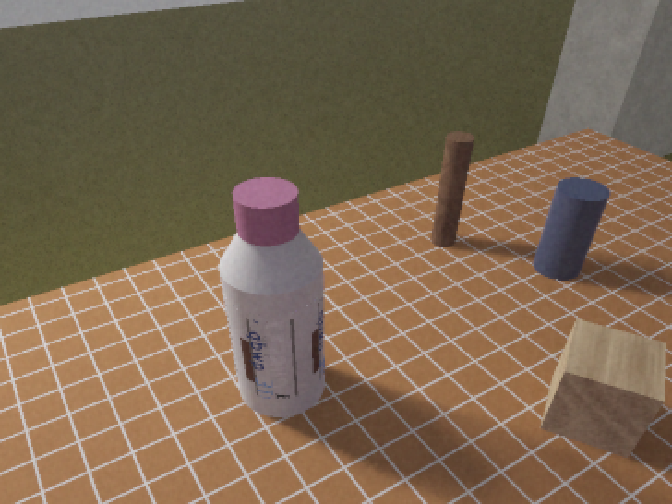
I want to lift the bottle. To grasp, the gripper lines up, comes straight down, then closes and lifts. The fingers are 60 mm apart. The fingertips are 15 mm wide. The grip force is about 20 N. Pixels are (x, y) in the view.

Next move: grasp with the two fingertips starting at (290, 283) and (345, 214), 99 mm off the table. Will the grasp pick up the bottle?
No
